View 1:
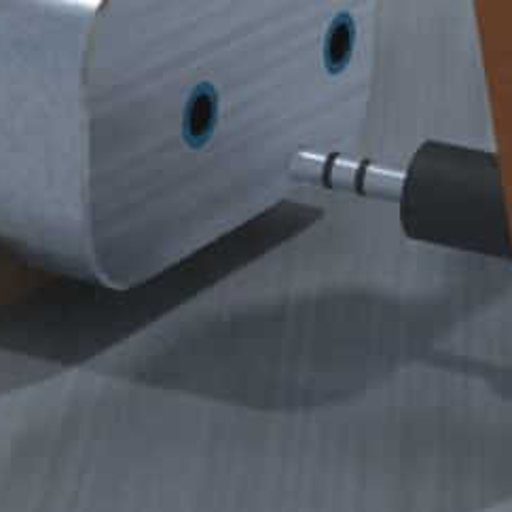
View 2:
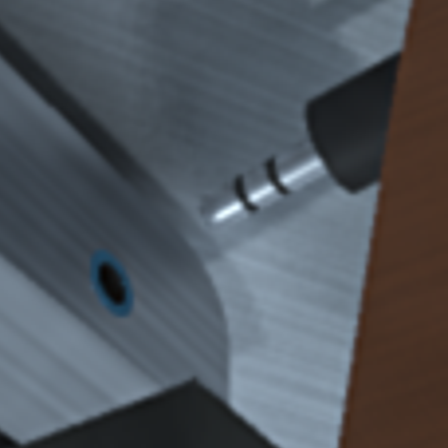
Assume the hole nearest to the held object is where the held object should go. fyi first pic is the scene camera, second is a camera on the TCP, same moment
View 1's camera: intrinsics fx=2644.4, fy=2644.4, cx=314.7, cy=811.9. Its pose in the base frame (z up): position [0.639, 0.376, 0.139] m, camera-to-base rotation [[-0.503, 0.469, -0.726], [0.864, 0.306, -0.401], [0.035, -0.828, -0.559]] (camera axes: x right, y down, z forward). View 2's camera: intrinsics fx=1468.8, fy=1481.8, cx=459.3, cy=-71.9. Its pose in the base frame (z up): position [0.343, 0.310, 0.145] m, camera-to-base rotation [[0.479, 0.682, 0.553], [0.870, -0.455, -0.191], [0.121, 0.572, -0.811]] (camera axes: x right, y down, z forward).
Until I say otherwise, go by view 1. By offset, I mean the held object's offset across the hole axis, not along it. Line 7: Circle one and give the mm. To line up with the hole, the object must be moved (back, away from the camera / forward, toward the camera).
Forward, toward the camera, 1.0 mm
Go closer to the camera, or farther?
Closer.
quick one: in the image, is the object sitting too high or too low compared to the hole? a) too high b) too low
b
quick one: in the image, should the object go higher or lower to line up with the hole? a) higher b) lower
a
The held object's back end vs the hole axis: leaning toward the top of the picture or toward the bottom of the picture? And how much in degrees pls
Up, 1°
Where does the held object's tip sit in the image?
(291, 161)
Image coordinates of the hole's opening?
(200, 115)
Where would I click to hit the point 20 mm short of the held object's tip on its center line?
(479, 202)
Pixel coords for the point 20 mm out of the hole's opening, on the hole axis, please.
(378, 157)
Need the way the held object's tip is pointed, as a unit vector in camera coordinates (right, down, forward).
[-0.88, -0.28, 0.37]
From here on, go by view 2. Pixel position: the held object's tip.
(207, 215)
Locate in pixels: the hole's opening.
(111, 283)
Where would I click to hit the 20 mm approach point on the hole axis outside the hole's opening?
(296, 190)
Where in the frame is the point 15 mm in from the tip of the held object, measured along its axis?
(343, 141)
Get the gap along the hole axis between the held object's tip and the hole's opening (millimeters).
10.5 mm
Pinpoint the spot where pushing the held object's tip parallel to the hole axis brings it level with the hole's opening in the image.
(113, 262)
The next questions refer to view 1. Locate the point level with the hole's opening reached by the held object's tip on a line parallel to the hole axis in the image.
(200, 139)
